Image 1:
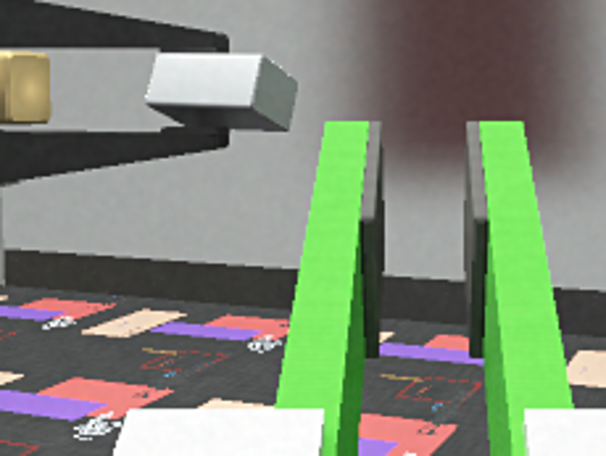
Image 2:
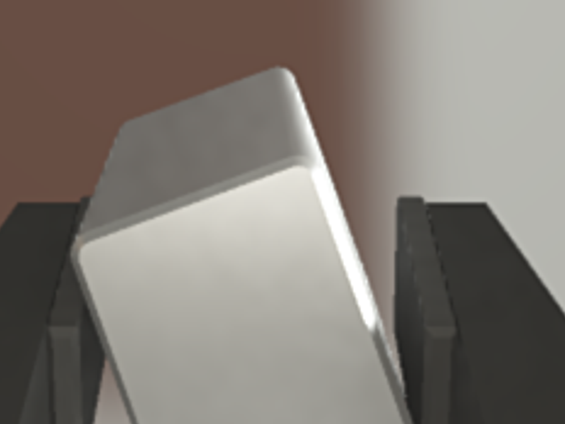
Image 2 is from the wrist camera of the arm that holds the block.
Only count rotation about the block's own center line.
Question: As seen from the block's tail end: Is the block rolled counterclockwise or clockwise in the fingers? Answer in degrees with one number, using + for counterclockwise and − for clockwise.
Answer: 20
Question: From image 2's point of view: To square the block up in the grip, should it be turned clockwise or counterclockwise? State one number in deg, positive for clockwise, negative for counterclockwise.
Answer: 20
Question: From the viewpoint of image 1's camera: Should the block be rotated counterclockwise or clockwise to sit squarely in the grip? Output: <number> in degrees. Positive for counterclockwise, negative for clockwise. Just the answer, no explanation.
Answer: 20
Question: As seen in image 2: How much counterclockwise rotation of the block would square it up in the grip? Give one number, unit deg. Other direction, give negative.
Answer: -20
